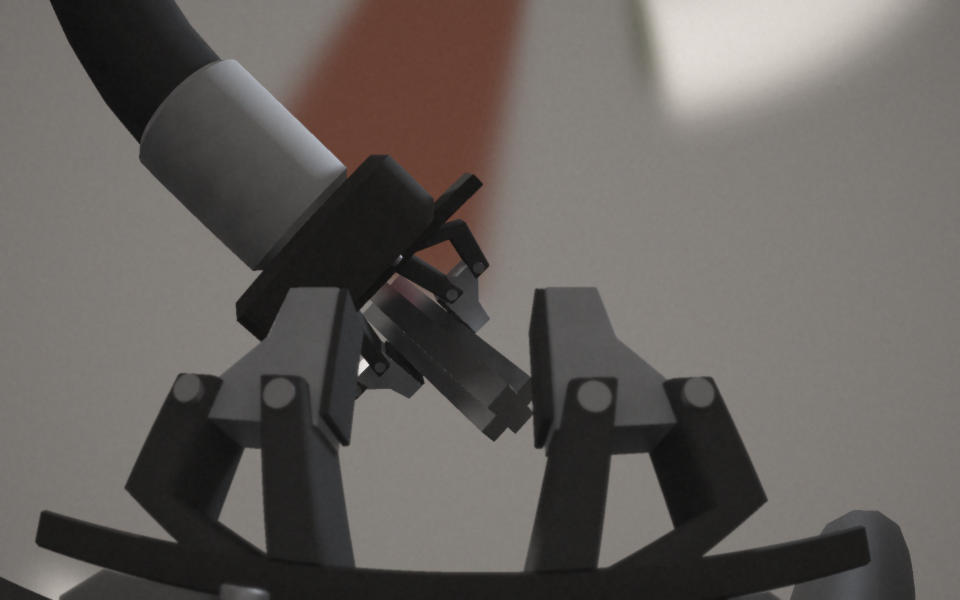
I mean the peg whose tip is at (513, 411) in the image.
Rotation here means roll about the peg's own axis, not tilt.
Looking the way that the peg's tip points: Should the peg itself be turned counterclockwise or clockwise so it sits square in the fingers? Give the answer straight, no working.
clockwise
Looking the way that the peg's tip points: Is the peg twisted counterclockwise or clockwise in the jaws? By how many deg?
counterclockwise, 7°
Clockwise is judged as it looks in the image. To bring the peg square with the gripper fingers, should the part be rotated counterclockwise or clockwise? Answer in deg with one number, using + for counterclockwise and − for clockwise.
+7
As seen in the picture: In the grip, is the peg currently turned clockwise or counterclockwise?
clockwise
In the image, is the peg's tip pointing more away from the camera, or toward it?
toward
